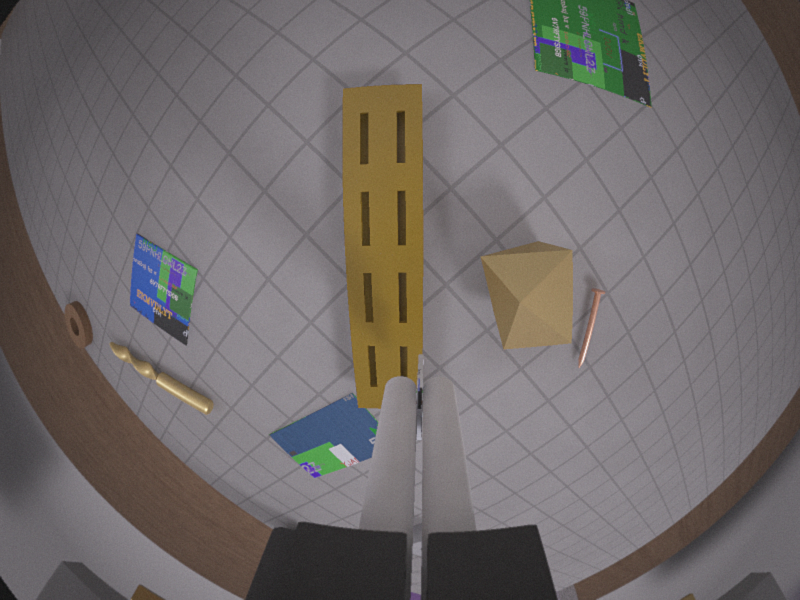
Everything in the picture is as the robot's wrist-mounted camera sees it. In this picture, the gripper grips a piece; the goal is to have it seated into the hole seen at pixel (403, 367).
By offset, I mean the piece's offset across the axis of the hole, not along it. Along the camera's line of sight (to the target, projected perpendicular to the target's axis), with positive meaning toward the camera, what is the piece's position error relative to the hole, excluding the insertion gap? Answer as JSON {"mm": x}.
{"mm": 6}
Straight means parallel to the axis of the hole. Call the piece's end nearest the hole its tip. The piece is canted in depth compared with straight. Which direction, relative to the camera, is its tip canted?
Away from the camera
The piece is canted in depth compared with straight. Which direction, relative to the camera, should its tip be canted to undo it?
Toward the camera
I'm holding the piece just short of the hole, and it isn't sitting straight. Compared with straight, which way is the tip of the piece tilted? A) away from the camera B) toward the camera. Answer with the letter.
A
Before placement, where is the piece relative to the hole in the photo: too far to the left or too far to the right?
It's too far to the right.
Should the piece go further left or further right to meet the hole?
left
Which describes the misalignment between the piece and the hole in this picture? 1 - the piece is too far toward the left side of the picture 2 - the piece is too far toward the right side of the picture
2
